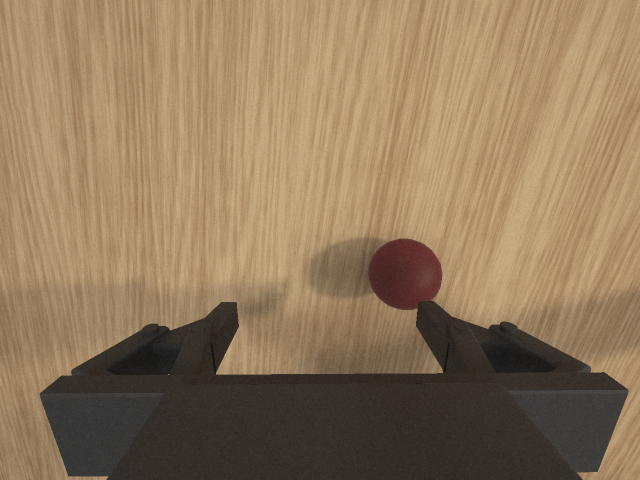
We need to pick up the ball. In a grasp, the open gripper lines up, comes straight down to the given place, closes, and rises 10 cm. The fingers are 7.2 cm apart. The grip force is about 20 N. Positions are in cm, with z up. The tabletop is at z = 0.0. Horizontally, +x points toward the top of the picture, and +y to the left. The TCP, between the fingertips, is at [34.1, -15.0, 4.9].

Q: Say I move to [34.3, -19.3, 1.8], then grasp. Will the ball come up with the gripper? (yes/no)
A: yes
